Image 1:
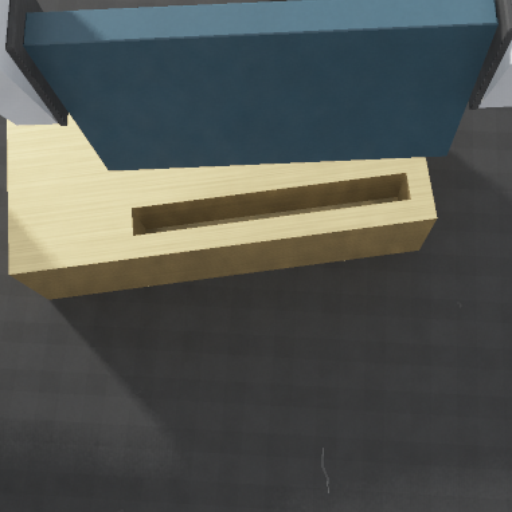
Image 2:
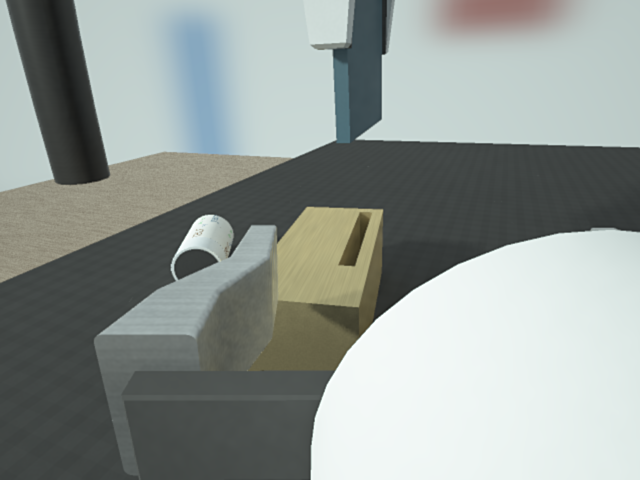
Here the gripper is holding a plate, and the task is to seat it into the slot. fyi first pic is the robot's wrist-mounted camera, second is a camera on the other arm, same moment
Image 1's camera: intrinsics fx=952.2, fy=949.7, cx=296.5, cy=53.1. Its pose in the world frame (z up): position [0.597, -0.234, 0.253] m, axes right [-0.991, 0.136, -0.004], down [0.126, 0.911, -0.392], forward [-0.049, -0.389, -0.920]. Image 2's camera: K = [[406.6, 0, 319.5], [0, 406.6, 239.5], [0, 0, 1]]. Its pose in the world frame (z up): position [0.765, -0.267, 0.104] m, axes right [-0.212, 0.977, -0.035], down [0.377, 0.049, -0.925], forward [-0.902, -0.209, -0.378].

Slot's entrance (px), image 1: (271, 203)
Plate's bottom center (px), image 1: (277, 151)
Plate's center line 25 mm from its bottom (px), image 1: (270, 103)
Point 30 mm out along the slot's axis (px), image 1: (267, 167)
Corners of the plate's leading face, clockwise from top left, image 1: (110, 146), (443, 131), (446, 156), (108, 171)
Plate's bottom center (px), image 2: (362, 129)
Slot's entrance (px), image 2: (357, 234)
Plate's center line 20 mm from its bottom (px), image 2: (361, 77)
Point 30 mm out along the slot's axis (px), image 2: (357, 168)
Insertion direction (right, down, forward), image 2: [0.04, 0.92, 0.38]
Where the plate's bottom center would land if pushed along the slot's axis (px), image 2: (362, 233)
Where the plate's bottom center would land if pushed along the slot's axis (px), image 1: (281, 209)
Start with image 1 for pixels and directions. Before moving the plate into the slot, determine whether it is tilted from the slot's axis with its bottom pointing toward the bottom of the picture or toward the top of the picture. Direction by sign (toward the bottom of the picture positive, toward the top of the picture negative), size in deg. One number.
1
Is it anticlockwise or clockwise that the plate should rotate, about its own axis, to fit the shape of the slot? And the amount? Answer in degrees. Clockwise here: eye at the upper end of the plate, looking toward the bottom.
5 degrees anticlockwise
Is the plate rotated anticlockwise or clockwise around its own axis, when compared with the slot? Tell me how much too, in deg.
5 degrees clockwise
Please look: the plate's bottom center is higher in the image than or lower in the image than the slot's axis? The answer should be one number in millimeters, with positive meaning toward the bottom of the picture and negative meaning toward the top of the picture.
1.4
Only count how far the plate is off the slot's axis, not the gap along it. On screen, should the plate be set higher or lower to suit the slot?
higher
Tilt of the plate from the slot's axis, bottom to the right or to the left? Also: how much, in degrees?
1 degree right
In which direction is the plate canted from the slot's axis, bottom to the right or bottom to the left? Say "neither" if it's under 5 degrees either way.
neither
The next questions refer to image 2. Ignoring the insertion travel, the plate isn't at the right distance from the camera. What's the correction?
Bring it closer to the camera.
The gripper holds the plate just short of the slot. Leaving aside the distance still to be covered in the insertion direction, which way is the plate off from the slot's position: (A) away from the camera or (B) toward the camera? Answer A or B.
A
